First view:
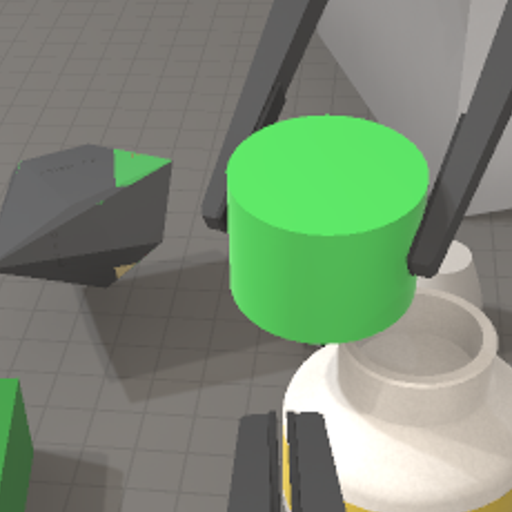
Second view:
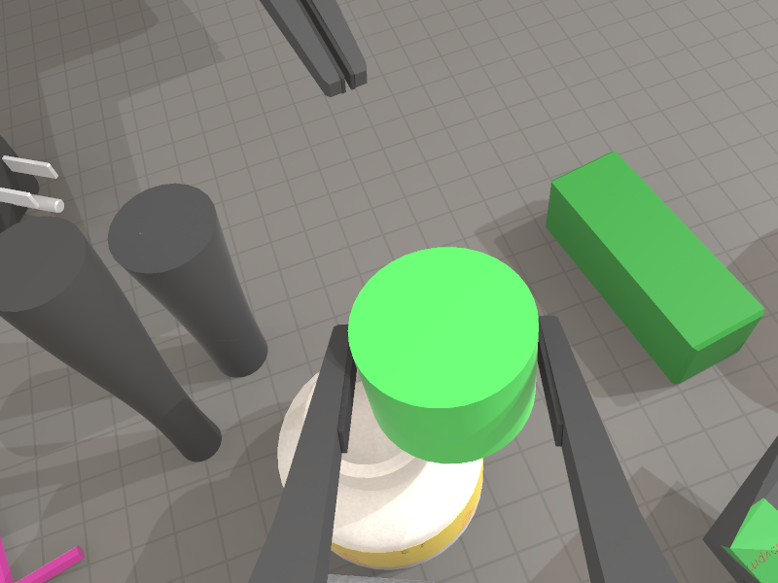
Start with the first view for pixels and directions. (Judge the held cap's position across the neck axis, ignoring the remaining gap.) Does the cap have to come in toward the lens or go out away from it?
in
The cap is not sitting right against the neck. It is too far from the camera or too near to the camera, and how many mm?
Too far from the camera, by 4.2 mm.
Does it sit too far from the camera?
Yes.
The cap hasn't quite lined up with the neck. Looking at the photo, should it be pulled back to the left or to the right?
It should be pulled back to the right.
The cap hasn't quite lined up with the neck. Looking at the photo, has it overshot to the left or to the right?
It has overshot to the left.
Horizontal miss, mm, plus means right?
-18.3 mm
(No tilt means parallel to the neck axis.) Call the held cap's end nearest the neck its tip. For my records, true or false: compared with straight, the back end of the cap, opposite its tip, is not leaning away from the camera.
True
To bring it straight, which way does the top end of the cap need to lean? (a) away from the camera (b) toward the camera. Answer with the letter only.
a
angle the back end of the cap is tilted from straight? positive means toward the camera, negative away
+4°
